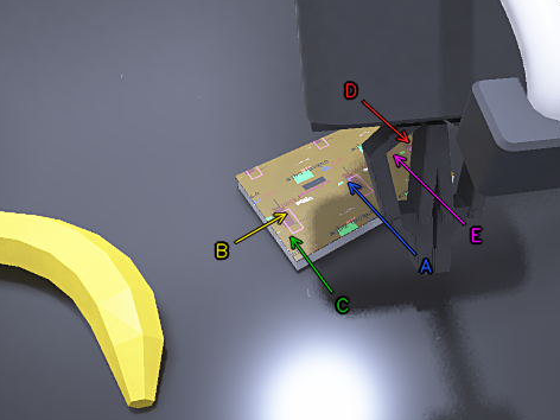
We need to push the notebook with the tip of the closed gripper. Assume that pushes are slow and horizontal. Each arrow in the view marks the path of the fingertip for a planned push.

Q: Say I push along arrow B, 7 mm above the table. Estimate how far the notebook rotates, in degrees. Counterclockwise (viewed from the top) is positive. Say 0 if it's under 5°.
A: 0
